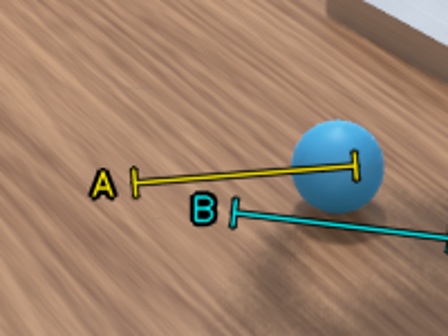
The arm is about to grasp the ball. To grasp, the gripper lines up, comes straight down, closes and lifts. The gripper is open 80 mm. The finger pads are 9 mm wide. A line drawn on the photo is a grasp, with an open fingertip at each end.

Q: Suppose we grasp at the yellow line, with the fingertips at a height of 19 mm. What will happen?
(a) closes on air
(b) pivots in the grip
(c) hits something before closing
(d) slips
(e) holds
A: c
